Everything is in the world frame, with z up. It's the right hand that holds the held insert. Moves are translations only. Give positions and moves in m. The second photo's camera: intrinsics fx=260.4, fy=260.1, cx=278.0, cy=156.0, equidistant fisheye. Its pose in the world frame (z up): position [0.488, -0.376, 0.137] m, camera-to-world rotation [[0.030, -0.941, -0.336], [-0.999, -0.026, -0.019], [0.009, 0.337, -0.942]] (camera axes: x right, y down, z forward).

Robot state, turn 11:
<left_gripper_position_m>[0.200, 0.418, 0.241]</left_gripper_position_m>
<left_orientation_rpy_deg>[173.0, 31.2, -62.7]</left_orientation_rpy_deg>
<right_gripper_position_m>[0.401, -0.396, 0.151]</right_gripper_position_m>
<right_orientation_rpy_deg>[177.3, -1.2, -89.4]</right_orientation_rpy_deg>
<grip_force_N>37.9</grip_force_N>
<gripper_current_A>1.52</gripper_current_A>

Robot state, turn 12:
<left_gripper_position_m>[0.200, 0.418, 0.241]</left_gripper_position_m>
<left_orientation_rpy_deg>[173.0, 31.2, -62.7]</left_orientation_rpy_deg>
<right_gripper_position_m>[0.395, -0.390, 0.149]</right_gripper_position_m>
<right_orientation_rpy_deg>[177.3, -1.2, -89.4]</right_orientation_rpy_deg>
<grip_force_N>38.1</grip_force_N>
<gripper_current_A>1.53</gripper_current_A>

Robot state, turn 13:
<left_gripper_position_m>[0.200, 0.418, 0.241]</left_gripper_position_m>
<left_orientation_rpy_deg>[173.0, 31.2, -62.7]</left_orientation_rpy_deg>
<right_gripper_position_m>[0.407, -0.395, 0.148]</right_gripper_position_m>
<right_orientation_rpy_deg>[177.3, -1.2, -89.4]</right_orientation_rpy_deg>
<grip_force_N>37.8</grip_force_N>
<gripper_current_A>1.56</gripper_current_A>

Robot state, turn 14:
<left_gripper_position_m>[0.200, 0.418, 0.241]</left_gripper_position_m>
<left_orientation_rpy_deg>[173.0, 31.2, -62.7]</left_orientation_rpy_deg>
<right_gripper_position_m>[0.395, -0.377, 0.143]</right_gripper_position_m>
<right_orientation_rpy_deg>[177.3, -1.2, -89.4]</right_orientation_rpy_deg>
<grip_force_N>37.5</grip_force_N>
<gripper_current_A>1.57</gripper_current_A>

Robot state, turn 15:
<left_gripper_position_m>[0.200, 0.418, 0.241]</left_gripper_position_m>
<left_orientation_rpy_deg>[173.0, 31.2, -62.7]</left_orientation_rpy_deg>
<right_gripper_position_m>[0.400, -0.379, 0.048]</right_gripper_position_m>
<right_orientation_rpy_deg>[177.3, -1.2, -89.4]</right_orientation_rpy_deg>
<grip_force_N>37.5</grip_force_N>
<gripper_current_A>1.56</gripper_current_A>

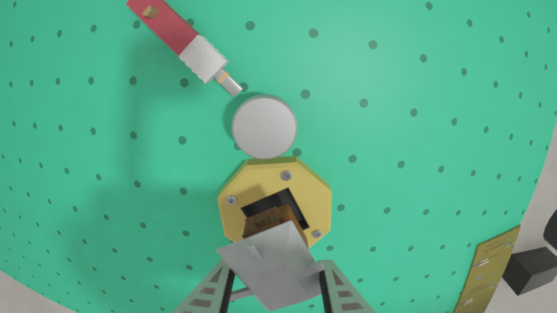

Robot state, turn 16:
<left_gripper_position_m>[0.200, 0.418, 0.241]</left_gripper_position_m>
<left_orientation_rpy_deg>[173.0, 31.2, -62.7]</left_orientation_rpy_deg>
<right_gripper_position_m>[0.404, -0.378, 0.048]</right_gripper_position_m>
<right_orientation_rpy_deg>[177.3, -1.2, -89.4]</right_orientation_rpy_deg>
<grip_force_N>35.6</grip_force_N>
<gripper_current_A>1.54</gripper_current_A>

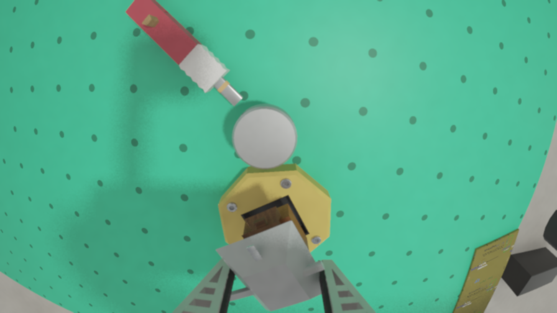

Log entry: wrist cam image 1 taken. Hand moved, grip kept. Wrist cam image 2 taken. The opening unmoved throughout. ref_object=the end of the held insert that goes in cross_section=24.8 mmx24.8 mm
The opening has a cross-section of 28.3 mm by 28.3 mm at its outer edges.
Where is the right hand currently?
[0.404, -0.378, 0.048]
